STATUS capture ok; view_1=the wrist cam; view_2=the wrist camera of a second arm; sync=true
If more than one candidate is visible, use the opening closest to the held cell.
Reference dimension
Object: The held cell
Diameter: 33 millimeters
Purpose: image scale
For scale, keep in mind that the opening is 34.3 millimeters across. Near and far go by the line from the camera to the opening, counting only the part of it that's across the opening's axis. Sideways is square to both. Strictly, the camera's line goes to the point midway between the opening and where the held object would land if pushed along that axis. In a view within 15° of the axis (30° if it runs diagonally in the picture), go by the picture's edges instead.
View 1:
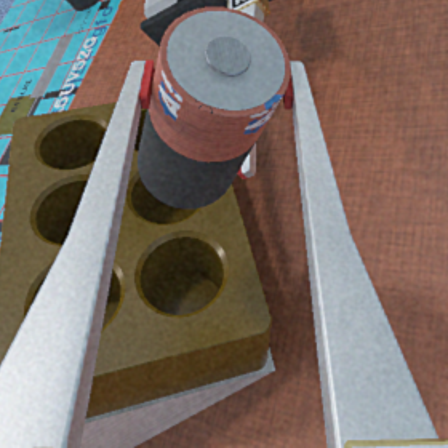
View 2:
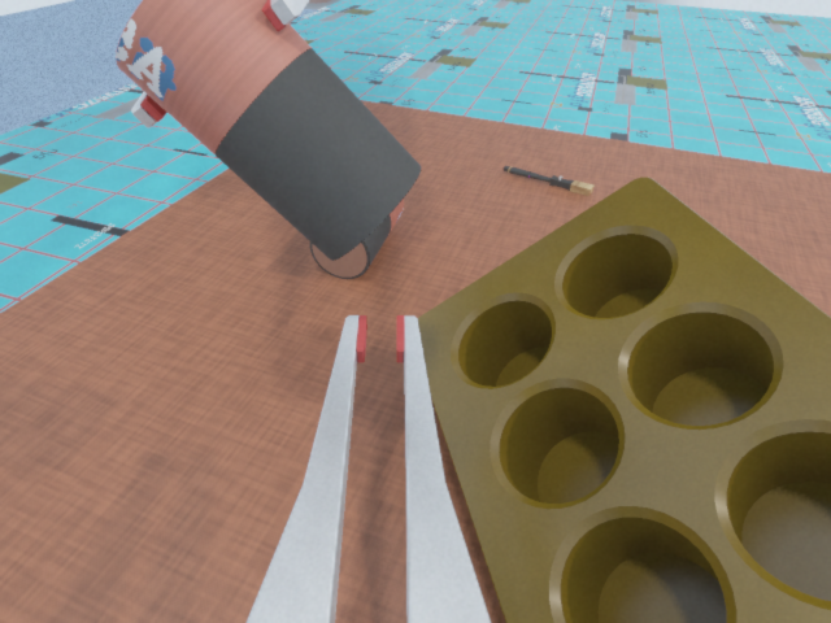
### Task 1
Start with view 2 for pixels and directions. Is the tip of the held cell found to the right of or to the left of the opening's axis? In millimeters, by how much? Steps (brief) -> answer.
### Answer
Tip at (375, 213), opening at (500, 338)
Gap along the axis ≈ 65.9 mm
Pushed straight in, it lands at (486, 348)
Its miss has a component of 17.3 px left
Scale that way ≈ 2.98 px/mm
Offset = 17.3 / 2.98 = 5.8 mm
So: 5.8 mm left

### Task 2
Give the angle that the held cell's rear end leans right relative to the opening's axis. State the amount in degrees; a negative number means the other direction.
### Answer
-6

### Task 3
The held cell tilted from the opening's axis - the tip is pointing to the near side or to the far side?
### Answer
Near side
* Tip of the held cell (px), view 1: (187, 161)
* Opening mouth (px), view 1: (182, 271)
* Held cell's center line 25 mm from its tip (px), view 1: (200, 126)
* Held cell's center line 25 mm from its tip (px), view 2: (300, 139)
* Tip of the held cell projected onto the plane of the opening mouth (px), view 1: (195, 266)
